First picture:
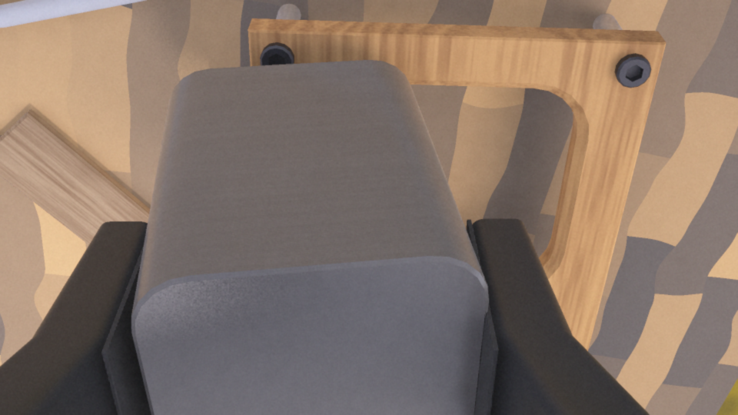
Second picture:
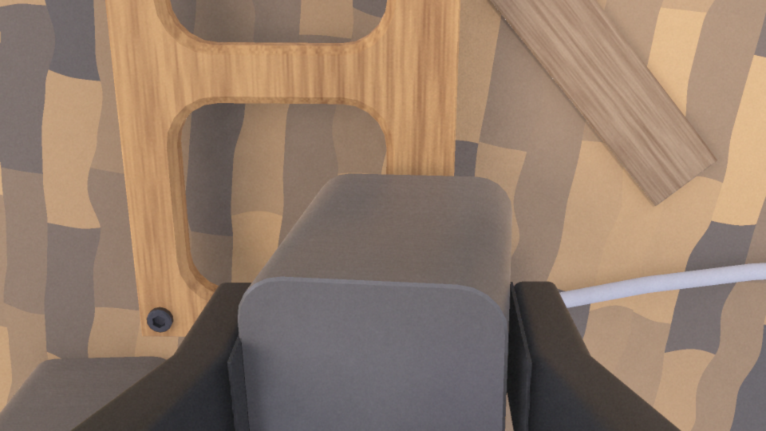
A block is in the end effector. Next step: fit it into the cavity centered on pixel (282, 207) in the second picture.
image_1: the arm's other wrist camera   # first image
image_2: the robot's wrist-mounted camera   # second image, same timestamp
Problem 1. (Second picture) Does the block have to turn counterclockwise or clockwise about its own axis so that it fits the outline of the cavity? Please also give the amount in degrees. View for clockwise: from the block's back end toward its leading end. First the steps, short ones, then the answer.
Across its leading end, its midline runs from [322, 262] to [508, 269]
Matched to the cavity, that would run from [322, 259] to [508, 272]
So it's rolled about 2° counterclockwise
Final answer: Clockwise, 2 degrees

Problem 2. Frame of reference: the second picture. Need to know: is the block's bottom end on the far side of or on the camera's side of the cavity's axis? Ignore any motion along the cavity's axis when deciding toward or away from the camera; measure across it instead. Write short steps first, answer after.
The second picture: leading end at [413, 265], cavity at [282, 207]
The first picture: leading end at [296, 169], cavity at [450, 196]
Let g be the gap along the axis, d the offset away from the second picture's camera, and s the offset to the right in the second picture
s ≈ 33.4 mm
In the second picture it looks 2.0 mm out along the axis: 0.36 g + 0.91 d - 0.21 s = 2.0
In the first picture it looks -9.1 mm out along the axis: 0.56 g - 0.78 d - 0.27 s = -9.1
Solving: g = 8.8 mm, d = 6.4 mm
Final answer: Far side

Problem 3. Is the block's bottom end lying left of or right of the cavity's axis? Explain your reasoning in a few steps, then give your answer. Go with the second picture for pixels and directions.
Leading end at [413, 265], cavity at [282, 207]
Gap along the axis ≈ 9.0 mm
Pushed straight in, it lands at [413, 251]
Its miss has a component of 135.5 px right
Scale that way ≈ 4.06 px/mm
Offset = 135.5 / 4.06 = 33.4 mm
Final answer: Right

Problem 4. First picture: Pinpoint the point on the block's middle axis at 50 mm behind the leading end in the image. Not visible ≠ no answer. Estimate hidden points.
[314, 348]

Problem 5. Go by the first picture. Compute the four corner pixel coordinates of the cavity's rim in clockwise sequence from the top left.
[333, 86], [588, 94], [548, 289], [333, 282]

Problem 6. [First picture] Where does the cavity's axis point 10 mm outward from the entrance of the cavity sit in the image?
[453, 223]

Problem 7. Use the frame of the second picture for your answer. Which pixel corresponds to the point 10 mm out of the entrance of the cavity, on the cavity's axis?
[277, 221]

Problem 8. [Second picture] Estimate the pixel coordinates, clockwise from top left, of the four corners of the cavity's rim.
[171, 104], [386, 106], [385, 301], [188, 298]

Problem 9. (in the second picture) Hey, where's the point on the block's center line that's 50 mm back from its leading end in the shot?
[380, 375]

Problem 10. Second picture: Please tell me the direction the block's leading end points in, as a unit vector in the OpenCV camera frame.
[0.16, -0.34, 0.93]

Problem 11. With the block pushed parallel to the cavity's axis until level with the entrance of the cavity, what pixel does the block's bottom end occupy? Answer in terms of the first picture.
[300, 146]
